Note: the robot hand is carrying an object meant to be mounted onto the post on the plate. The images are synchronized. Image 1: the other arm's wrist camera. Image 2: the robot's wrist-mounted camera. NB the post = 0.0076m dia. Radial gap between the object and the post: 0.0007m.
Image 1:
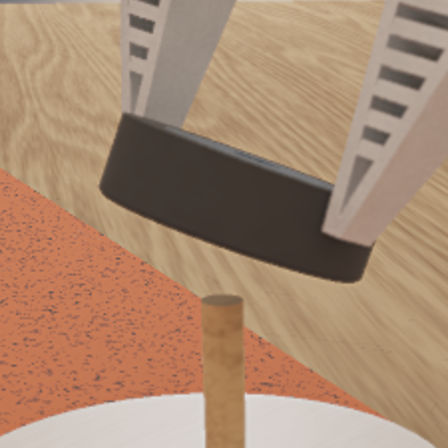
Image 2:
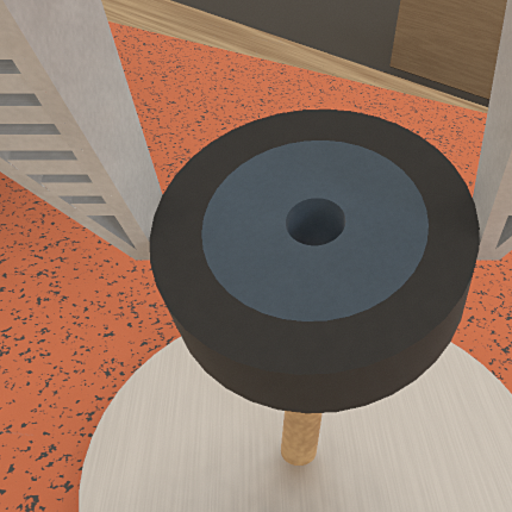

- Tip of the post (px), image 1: (222, 300)
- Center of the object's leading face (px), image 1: (230, 236)
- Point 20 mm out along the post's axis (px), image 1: (219, 188)
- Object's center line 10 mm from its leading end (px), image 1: (249, 182)
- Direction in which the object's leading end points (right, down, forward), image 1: [-0.34, 0.92, 0.18]
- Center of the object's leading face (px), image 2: (320, 273)
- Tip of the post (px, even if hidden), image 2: (315, 315)
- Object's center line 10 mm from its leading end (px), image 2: (317, 237)
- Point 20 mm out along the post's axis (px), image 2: (327, 221)
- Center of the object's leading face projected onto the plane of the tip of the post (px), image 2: (314, 323)
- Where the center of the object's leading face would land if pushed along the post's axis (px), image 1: (231, 297)

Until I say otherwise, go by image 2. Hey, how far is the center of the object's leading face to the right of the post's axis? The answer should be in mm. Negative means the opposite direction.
0.0

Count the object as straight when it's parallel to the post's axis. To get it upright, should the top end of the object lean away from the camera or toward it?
away

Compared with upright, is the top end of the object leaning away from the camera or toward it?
toward

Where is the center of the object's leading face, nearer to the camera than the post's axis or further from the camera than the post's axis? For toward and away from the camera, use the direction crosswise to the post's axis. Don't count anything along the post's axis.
Nearer

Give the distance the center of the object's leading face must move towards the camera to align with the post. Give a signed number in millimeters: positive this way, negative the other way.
-2.2

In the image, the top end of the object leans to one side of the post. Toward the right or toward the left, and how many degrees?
Toward the left, 7°

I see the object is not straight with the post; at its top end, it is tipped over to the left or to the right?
It is tipped to the left.
